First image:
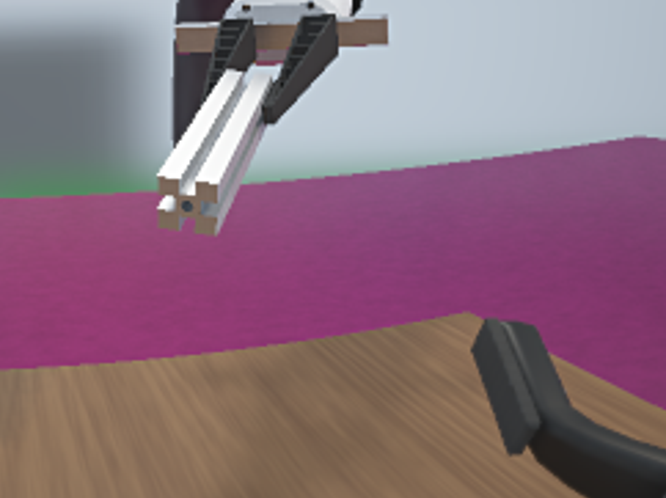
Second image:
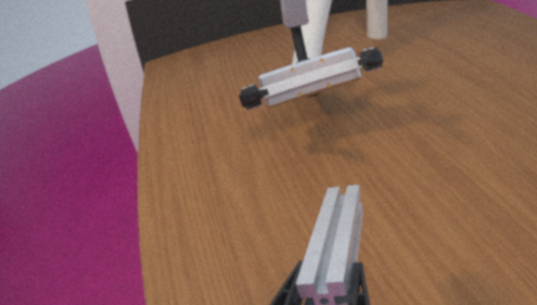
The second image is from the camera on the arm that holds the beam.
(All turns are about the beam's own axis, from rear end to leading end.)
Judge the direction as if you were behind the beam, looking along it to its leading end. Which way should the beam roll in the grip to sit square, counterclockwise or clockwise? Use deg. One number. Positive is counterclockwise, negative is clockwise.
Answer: -7
